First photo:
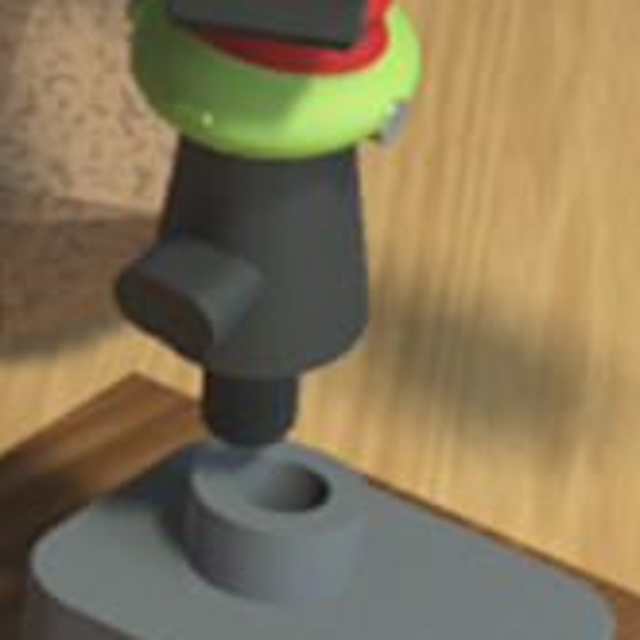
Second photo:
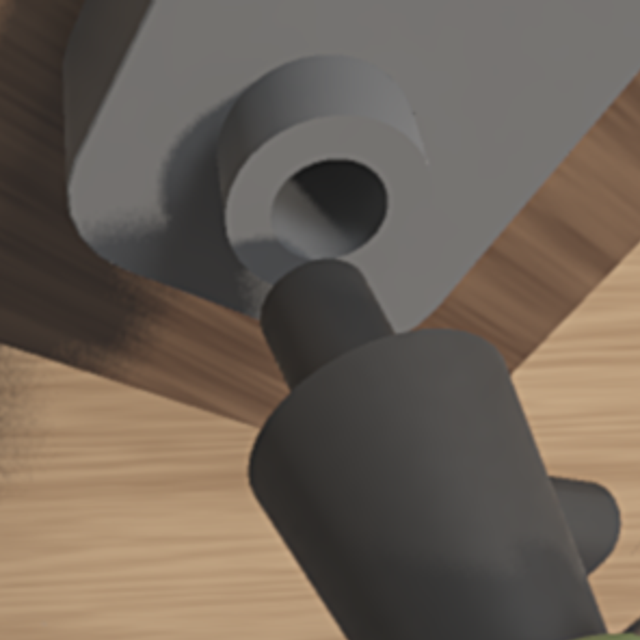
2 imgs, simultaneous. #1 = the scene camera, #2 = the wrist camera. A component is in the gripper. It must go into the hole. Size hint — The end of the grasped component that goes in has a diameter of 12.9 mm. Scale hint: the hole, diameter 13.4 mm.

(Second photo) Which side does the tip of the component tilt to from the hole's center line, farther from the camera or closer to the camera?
Closer
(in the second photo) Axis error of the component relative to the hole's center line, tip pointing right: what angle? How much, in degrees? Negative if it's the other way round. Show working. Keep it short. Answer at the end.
Tip at (311, 302)
30 mm back along its center line: (415, 505)
If it were straight, that would be at (351, 507)
The difference has a component of 63.1 px right
At about 10.1 px/mm, that's 63.1 / 10.1 = 6.2 mm
Its tail end leans asin(6.2 / 30) = 12° that way, so its tip points left
Answer: -12
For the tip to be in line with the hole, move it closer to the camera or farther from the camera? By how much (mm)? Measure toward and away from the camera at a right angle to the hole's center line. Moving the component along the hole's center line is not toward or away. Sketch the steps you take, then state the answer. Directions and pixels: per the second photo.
The second photo: tip at (311, 302), hole at (329, 211)
The first photo: tip at (248, 416), hole at (281, 486)
Let g be the gap along the axis, d the offset away from the second photo's camera, and s the offset to the right in the second photo
s ≈ -4.0 mm
In the second photo it looks 8.9 mm out along the axis: 0.62 g + 0.79 d + 0.02 s = 8.9
In the first photo it looks 8.6 mm out along the axis: 0.85 g - 0.12 d - 0.51 s = 8.6
Solving: g = 8.4 mm, d = 4.8 mm
Answer: Closer, 4.8 mm
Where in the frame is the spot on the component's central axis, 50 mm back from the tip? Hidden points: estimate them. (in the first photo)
(269, 120)
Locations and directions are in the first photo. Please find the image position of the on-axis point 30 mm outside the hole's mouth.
(310, 290)
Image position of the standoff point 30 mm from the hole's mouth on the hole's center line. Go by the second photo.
(371, 403)
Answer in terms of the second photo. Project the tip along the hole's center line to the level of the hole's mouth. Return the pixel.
(302, 253)
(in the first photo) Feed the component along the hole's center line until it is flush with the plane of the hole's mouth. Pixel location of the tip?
(240, 469)
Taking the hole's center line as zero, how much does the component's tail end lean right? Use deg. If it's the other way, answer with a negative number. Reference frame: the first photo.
-3
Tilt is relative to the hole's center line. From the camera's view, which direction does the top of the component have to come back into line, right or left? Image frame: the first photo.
Right
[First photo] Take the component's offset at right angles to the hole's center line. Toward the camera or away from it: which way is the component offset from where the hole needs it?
Away
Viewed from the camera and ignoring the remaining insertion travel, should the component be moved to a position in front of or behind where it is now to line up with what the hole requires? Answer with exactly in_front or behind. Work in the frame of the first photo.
in_front
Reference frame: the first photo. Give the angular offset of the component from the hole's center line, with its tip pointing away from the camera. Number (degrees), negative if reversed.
13
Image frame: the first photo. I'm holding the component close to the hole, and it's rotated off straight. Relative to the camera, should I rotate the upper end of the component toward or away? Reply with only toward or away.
away
